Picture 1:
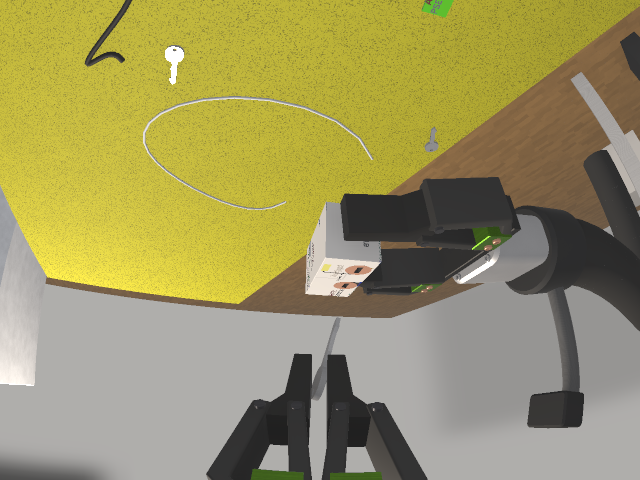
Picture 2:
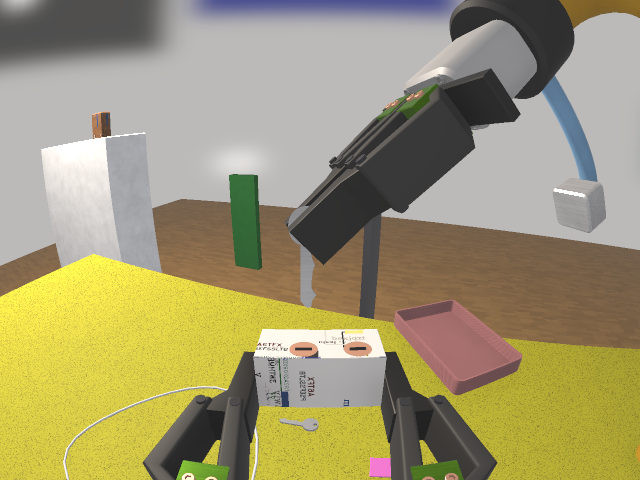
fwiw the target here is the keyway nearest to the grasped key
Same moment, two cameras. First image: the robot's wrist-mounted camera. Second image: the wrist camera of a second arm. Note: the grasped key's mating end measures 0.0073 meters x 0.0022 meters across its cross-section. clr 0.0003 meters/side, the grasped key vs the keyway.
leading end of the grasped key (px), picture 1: (338, 318)
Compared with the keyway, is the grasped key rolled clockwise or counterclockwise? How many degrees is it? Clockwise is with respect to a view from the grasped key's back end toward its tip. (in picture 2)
0°
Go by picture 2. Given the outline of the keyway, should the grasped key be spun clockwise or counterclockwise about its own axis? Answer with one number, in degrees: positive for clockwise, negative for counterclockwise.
0
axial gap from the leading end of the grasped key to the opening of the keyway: 20 mm
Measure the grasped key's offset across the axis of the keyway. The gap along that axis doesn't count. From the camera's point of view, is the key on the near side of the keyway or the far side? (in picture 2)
The far side.
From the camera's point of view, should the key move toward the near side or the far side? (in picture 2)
Toward the near side.
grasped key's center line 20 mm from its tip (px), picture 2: (308, 263)
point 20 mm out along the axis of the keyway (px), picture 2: (302, 310)
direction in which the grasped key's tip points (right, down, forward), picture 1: [0.29, -0.84, 0.46]
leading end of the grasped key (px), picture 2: (308, 307)
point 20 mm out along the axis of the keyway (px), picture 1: (345, 320)
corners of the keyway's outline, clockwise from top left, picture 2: (295, 347), (312, 347), (311, 350), (294, 350)
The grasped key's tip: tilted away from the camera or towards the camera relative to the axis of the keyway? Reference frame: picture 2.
towards
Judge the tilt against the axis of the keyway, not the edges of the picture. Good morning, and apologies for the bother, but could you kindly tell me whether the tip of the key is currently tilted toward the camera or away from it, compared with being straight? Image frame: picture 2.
Toward
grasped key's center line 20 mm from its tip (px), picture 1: (328, 353)
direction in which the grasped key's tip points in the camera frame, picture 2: [0.00, 1.00, -0.04]
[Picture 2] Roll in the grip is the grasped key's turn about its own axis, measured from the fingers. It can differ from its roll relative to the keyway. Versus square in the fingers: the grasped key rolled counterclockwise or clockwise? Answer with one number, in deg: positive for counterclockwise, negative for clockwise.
-12
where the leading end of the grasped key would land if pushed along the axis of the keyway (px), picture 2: (309, 344)
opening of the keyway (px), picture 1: (345, 285)
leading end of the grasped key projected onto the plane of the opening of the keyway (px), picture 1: (338, 283)
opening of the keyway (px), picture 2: (303, 349)
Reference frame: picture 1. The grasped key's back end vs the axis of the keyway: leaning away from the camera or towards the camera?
towards
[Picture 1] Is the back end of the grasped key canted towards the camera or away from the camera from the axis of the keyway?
towards
